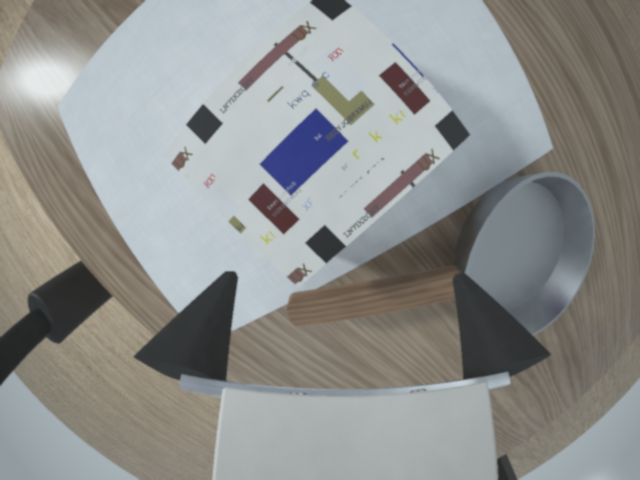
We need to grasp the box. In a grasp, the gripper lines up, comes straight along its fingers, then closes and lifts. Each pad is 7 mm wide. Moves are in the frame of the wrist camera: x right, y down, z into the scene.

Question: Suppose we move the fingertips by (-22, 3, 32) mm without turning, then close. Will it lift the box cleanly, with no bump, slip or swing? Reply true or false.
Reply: false
